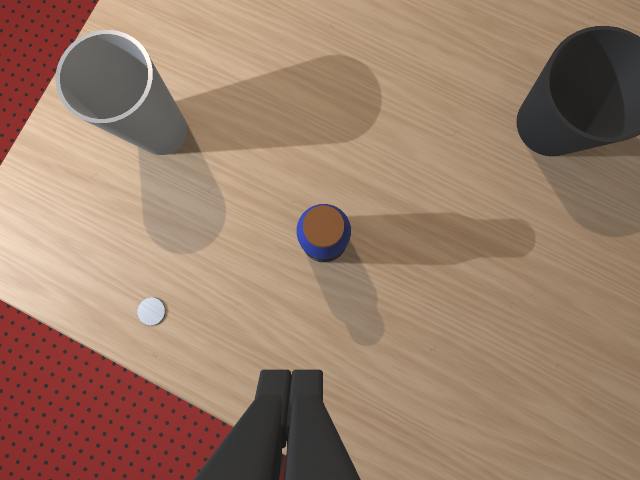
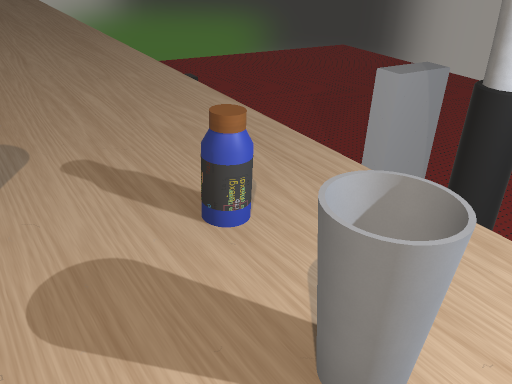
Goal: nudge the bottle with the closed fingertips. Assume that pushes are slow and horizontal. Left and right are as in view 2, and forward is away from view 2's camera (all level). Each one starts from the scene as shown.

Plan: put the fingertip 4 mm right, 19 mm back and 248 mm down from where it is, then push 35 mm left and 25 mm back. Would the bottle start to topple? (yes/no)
no

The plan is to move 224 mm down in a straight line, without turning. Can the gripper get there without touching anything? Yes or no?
Yes

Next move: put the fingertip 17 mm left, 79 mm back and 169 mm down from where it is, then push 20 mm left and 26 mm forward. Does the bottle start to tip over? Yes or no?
Yes

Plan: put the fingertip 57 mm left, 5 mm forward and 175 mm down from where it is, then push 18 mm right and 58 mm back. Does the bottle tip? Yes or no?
Yes

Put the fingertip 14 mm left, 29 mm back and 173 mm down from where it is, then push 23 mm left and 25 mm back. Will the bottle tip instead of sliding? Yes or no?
Yes

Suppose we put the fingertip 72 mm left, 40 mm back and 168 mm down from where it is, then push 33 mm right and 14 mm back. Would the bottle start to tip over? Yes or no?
Yes
